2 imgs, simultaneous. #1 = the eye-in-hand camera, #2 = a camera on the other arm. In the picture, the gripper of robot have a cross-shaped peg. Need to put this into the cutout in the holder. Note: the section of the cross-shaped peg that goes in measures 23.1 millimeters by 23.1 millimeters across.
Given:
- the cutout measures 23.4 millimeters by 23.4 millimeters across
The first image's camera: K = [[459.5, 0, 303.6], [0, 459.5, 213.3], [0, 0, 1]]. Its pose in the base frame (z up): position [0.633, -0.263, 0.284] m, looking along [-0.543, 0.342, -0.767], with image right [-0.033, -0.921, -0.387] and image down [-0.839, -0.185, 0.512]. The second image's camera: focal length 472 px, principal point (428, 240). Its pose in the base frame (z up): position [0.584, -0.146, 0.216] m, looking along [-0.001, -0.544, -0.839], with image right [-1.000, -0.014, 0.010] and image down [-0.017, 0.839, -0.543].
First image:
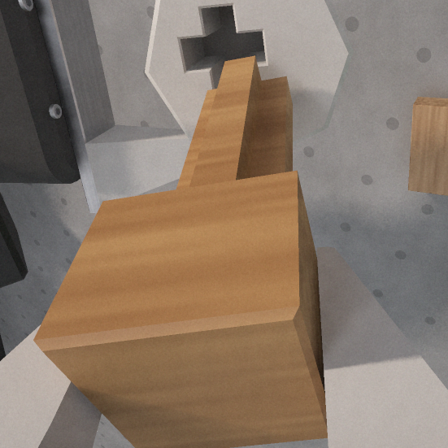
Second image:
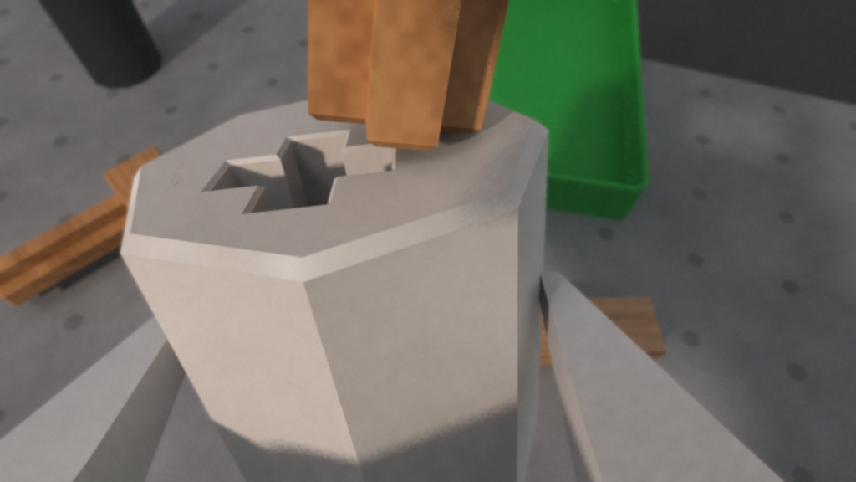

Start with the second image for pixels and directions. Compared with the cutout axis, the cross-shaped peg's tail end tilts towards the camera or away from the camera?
towards
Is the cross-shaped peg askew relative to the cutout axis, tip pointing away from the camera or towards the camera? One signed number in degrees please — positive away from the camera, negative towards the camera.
3
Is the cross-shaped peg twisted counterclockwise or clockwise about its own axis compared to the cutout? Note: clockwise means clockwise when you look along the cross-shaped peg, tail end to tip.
counterclockwise
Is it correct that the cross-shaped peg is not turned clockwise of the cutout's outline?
Yes
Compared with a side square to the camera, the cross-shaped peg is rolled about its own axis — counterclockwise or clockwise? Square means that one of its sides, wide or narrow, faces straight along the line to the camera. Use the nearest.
counterclockwise
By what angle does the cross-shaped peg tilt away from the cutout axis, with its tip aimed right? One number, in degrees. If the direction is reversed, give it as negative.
-14
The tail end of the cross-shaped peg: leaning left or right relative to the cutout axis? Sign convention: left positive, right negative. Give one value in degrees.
-14
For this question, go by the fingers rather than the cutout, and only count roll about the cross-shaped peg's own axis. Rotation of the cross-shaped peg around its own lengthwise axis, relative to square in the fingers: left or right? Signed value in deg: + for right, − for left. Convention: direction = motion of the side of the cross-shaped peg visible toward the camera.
6
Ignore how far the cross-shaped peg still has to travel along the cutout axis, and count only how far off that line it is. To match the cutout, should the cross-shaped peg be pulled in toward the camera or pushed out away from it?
Pulled in
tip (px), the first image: (250, 95)
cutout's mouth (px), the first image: (223, 51)
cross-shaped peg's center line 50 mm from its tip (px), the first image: (234, 202)
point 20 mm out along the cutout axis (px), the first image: (212, 61)
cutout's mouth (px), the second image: (304, 164)
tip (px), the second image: (394, 119)
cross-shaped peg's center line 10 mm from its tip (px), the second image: (402, 44)
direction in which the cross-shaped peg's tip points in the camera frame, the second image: [-0.14, 0.83, 0.54]
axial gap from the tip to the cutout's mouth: 2.8 mm
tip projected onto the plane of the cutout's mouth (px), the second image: (397, 137)
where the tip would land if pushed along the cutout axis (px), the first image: (251, 93)
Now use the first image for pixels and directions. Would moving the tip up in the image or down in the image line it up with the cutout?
up
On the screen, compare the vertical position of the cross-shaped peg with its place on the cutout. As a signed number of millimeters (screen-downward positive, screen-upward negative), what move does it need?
-11.8 mm
